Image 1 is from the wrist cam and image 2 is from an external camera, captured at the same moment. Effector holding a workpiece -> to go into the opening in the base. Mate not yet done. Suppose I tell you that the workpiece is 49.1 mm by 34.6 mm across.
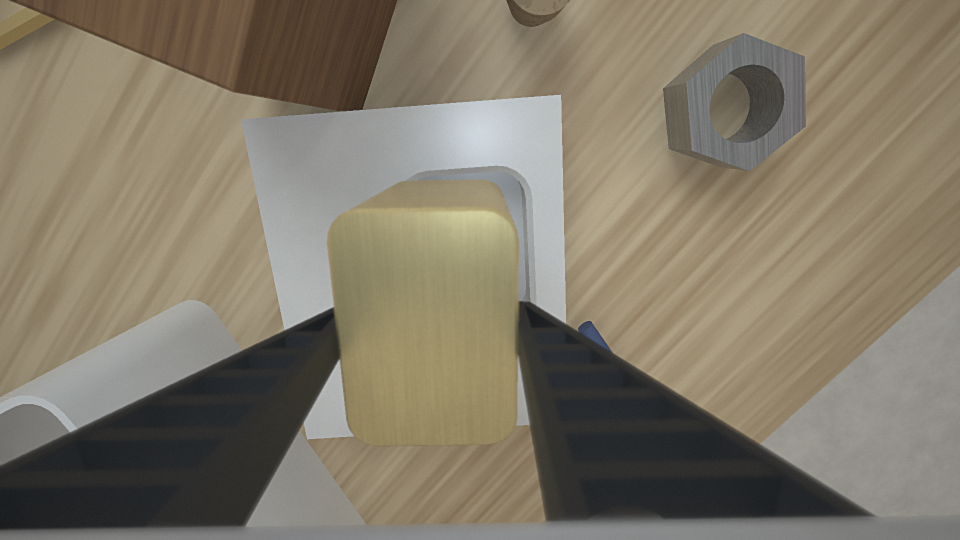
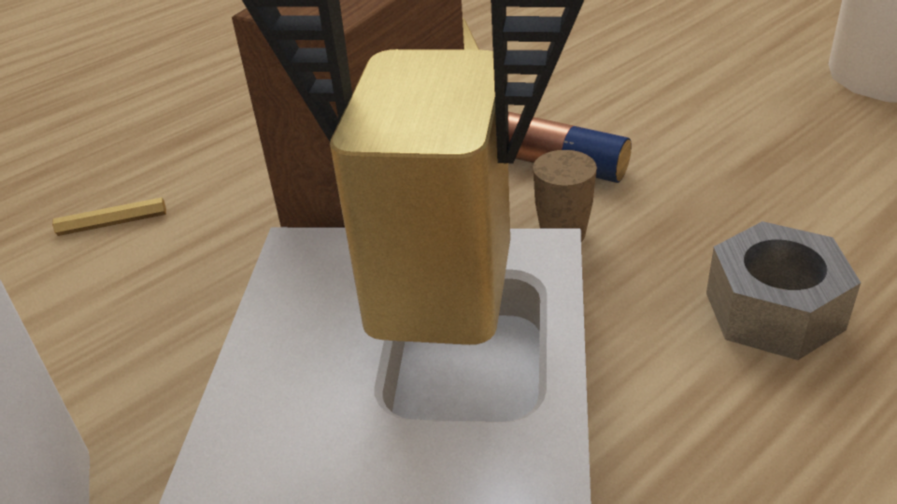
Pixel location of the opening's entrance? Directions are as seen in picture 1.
[468, 256]
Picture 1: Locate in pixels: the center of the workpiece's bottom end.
[447, 260]
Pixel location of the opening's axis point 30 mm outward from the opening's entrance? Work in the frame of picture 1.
[466, 283]
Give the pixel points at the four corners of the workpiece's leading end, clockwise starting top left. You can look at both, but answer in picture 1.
[387, 182], [501, 181], [501, 332], [398, 333]
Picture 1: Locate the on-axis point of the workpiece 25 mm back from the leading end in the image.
[440, 286]
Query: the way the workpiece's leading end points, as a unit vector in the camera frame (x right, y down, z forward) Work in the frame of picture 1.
[0.00, -0.28, 0.96]
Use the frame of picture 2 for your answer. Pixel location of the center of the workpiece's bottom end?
[440, 280]
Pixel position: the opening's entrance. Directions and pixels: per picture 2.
[464, 338]
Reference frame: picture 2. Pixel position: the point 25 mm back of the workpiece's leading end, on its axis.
[433, 205]
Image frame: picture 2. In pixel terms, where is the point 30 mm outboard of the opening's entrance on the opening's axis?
[458, 255]
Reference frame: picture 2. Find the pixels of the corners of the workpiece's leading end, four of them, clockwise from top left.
[397, 224], [510, 228], [491, 346], [361, 338]
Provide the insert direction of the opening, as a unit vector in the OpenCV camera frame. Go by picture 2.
[0.06, 0.77, 0.63]
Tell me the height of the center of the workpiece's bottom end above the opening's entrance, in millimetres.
18
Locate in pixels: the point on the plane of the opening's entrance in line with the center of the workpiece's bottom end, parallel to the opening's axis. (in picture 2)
[445, 328]
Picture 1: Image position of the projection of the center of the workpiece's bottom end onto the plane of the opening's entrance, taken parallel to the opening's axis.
[450, 247]
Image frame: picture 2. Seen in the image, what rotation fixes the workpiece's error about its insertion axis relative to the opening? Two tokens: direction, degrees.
anticlockwise 3
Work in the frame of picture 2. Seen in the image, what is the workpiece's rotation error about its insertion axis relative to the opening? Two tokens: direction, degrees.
clockwise 3
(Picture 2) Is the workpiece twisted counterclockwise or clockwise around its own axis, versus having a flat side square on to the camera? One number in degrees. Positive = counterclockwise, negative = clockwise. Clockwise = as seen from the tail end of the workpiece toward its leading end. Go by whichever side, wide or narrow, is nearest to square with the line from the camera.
-13
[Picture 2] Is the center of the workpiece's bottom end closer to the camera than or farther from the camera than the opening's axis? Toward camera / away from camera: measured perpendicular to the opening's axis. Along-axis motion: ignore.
farther
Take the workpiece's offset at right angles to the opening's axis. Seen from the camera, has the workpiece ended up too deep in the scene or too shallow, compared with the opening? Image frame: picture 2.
Too deep
